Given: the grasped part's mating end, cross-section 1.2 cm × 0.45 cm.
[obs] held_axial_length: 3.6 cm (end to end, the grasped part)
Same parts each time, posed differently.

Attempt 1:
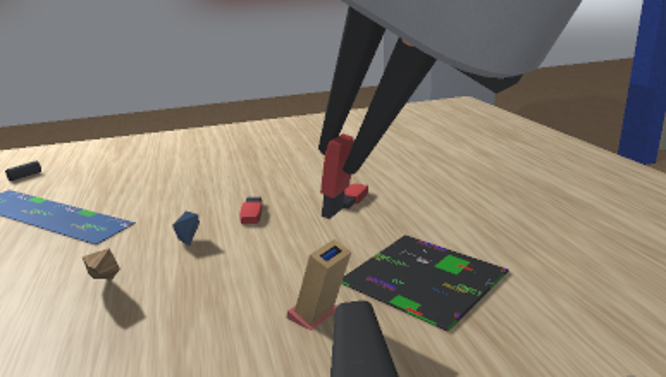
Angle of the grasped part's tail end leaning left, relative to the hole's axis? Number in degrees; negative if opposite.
7
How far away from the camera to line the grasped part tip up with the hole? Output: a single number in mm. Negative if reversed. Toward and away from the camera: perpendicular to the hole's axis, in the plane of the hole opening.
2
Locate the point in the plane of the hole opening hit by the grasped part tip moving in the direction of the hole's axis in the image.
x=320, y=252

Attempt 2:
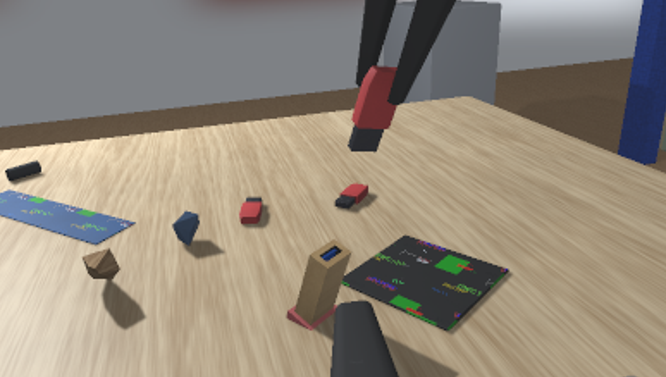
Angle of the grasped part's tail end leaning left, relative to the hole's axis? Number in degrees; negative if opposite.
-1
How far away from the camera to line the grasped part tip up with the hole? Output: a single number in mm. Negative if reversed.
-2
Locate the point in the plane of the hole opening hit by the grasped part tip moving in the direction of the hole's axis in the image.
x=331, y=250

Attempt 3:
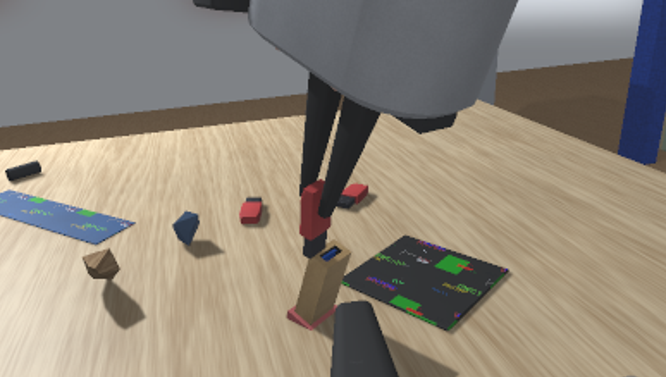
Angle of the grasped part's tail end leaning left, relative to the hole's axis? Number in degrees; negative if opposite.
11
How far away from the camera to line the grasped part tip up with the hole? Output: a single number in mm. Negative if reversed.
3
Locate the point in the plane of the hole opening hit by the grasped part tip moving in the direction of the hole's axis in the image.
x=314, y=253

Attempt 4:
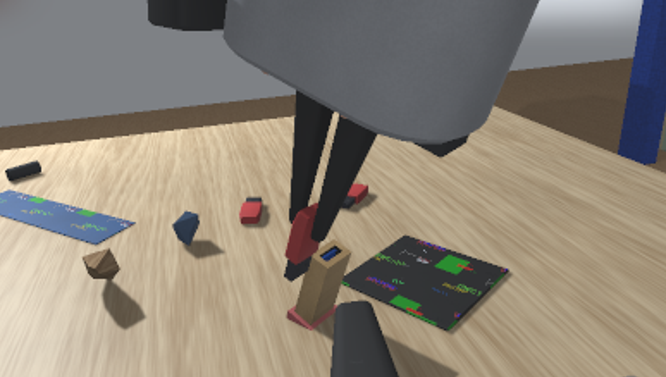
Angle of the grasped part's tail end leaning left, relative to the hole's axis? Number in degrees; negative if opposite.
0
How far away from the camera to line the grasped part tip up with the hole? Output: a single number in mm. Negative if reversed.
20
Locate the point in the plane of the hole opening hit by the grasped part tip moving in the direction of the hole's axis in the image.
x=296, y=273

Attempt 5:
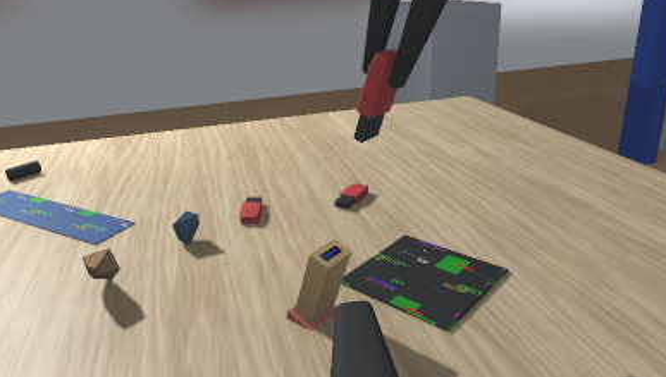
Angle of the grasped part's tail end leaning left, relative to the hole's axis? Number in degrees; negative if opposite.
0
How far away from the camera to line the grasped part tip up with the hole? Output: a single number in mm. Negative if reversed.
0
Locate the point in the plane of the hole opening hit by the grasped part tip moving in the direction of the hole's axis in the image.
x=331, y=253

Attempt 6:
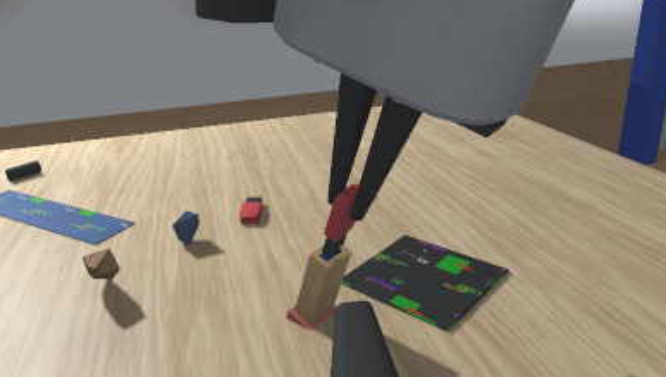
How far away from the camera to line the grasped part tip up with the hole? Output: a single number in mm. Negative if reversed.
-2
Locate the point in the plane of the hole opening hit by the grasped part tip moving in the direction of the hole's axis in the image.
x=331, y=250
